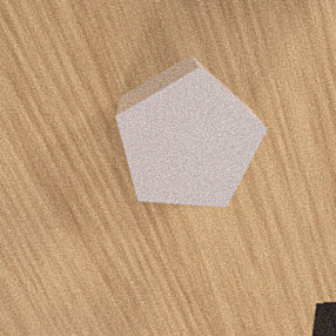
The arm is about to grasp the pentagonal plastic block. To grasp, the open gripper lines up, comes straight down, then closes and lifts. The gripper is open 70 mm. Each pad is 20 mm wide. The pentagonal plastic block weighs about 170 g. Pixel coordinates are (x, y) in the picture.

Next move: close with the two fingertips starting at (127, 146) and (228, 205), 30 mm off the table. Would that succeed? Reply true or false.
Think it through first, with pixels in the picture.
Way in: a finger hits the pentagonal plastic block at (125, 152).
Answer: false
